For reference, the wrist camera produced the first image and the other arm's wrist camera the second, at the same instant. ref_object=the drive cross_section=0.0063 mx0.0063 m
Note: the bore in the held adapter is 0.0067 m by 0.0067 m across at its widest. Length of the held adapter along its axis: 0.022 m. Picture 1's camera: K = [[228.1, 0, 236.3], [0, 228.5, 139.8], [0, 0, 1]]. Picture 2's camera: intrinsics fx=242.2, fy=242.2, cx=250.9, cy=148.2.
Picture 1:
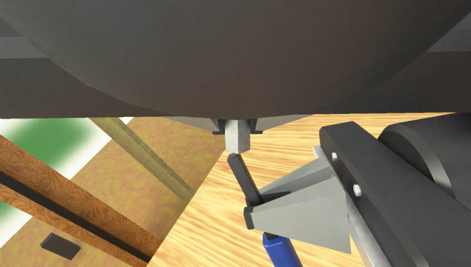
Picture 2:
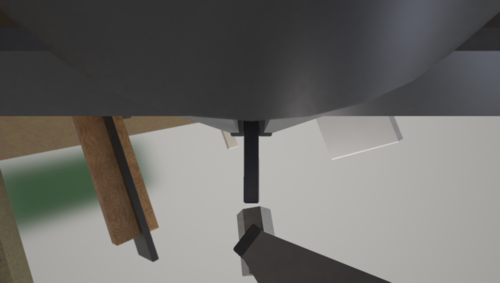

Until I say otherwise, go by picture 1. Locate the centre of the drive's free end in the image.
[232, 154]
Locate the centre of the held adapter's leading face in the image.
[237, 147]
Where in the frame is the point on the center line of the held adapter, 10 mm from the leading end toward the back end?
[237, 129]
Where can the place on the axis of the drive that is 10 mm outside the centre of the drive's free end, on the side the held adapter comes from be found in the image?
[223, 138]
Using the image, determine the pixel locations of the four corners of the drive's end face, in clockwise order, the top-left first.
[228, 154], [237, 151], [236, 155], [227, 158]
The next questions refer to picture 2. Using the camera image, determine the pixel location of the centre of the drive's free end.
[251, 202]
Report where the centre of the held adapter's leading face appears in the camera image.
[253, 211]
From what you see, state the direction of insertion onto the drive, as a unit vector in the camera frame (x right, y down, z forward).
[0.00, -1.00, 0.10]
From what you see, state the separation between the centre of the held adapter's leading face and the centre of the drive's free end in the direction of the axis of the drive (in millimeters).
2.9 mm
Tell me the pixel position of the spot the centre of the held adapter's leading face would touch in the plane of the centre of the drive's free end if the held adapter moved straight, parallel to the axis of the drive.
[253, 204]
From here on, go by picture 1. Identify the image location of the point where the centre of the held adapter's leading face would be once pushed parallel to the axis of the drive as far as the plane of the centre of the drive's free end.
[240, 152]
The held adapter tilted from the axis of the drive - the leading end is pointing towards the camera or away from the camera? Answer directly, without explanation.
away
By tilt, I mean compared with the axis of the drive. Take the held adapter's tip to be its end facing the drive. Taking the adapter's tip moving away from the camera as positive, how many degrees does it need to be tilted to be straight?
-14.9°
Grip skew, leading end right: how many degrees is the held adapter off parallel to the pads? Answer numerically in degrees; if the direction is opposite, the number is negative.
0.0
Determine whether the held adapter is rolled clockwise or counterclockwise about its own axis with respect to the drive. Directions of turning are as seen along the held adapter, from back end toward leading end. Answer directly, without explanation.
counterclockwise
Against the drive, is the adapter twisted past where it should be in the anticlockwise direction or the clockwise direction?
anticlockwise
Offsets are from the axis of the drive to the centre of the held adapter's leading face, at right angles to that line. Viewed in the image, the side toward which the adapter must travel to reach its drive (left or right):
Left
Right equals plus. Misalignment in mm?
4.1 mm
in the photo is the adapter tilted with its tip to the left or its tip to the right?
left
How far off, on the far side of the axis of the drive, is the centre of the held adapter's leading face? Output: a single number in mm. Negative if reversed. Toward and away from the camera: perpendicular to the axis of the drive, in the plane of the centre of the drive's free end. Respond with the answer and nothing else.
-2.1
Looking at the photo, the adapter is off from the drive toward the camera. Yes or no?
Yes
